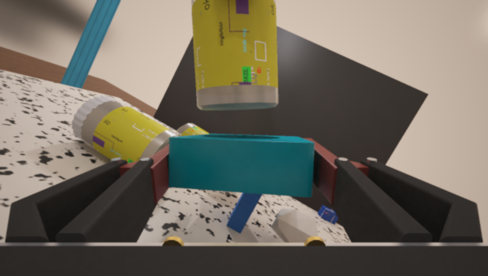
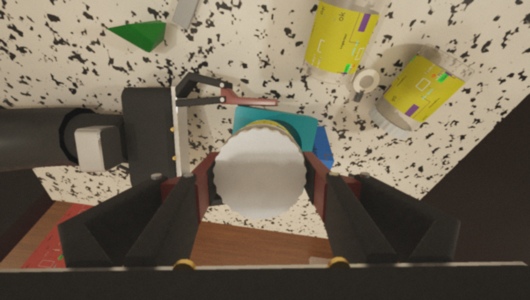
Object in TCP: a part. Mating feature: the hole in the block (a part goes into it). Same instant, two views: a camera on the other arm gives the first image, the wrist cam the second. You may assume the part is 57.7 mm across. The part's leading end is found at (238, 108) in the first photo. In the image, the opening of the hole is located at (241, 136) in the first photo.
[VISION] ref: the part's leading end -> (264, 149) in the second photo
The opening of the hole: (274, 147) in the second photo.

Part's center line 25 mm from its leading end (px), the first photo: (236, 73)
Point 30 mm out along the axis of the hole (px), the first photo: (242, 97)
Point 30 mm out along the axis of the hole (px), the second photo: (276, 154)
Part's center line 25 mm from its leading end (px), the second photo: (263, 153)
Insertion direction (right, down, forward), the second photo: [-0.02, -0.24, 0.97]
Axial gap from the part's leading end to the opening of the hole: 21 mm
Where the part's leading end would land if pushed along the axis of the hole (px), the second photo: (264, 144)
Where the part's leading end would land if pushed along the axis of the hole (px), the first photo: (237, 137)

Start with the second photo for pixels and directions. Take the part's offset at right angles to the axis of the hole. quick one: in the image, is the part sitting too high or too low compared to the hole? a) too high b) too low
a

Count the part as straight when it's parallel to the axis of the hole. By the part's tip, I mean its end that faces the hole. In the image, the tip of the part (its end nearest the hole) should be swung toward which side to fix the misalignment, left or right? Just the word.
left

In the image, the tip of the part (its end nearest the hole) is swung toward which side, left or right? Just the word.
right

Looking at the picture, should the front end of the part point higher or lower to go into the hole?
higher

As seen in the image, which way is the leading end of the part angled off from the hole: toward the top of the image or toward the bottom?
bottom
